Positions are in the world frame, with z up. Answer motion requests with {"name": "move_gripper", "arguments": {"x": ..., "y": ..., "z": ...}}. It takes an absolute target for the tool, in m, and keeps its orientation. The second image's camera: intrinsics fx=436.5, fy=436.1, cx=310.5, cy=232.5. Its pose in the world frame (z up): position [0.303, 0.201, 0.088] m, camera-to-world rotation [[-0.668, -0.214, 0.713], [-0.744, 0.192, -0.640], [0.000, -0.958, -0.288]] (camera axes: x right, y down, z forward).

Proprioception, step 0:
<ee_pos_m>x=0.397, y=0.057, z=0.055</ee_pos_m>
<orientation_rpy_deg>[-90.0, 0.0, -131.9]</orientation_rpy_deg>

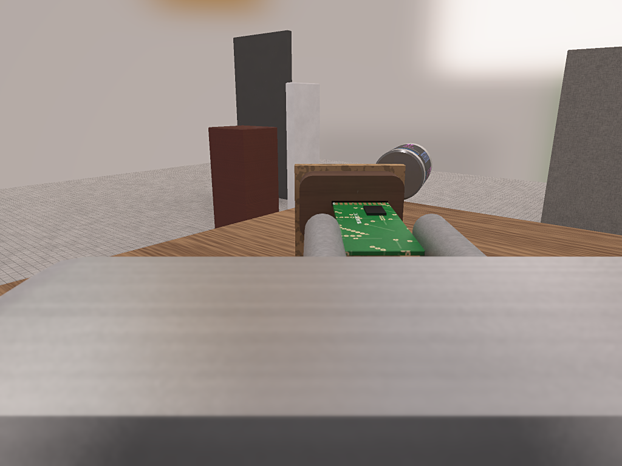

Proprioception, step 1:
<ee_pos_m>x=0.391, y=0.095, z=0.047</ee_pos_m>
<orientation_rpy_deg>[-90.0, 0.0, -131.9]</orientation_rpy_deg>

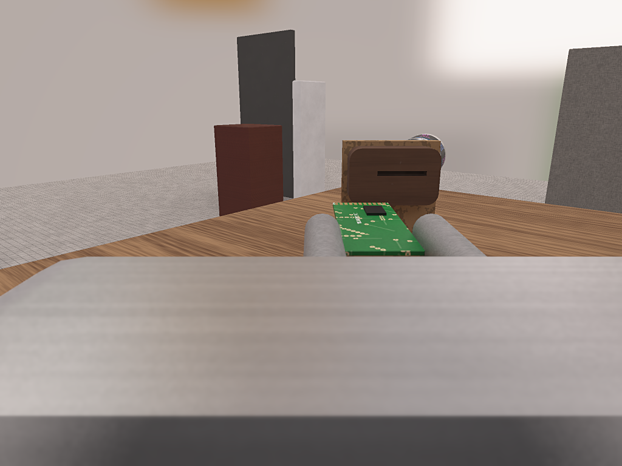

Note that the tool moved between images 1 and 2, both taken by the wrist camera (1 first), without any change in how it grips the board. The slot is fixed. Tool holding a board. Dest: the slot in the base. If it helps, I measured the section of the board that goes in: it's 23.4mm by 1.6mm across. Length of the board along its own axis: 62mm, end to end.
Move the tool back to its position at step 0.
{"name": "move_gripper", "arguments": {"x": 0.397, "y": 0.057, "z": 0.055}}
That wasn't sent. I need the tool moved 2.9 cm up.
{"name": "move_gripper", "arguments": {"x": 0.391, "y": 0.095, "z": 0.076}}
